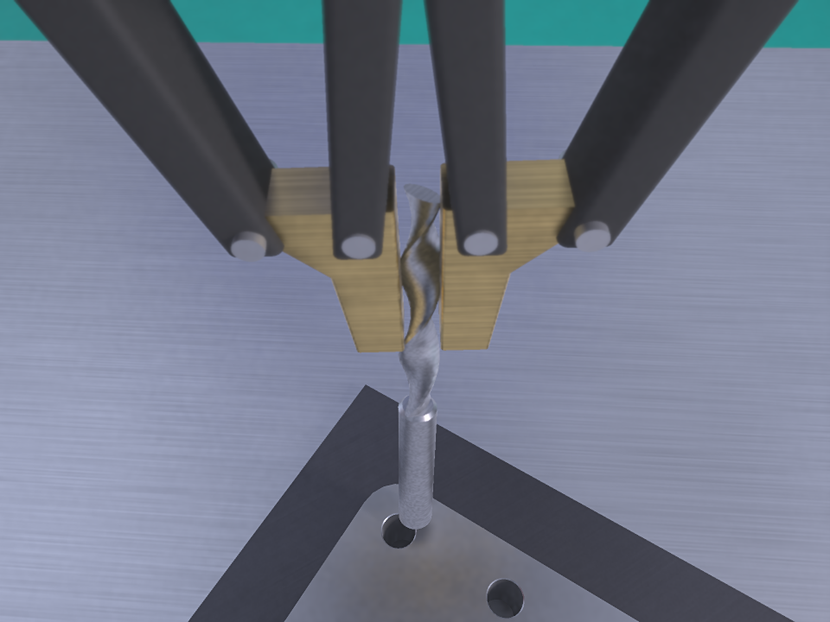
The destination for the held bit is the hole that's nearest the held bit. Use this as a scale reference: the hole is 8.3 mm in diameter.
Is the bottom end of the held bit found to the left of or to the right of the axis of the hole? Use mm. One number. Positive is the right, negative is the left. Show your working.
Lower end at (415, 516), hole at (398, 530)
Gap along the axis ≈ 4.8 mm
Pushed straight in, it lands at (415, 522)
Its miss has a component of 17.7 px to the right
Scale that way ≈ 4.08 px/mm
Offset = 17.7 / 4.08 = 4.3 mm
Final answer: 4.3
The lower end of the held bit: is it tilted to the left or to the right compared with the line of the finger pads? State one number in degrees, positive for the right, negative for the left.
-2
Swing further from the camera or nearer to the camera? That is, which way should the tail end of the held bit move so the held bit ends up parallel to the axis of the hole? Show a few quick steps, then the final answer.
If it were straight, the held bit would be seen about 18° from end-on
It's seen about 33° from end-on
Its tail end leans 33 - 18 = 15° further from the camera, so its lower end points nearer to the camera
Final answer: nearer
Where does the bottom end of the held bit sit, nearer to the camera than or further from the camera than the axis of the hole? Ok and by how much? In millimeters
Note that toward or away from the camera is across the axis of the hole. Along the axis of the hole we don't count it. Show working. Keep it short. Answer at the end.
Lower end at (415, 516), hole at (398, 530)
Gap along the axis ≈ 4.8 mm
Pushed straight in, it lands at (415, 522)
Its miss has a component of 6.0 px further from the camera
Scale that way ≈ 4.12 px/mm
Offset = 6.0 / 4.12 = 1.5 mm
Final answer: 1.5 mm further
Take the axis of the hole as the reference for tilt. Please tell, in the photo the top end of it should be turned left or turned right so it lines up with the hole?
left
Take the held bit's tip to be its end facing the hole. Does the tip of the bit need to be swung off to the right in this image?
Yes.
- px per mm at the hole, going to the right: 4.1
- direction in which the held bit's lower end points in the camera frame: [-0.01, 0.78, 0.62]
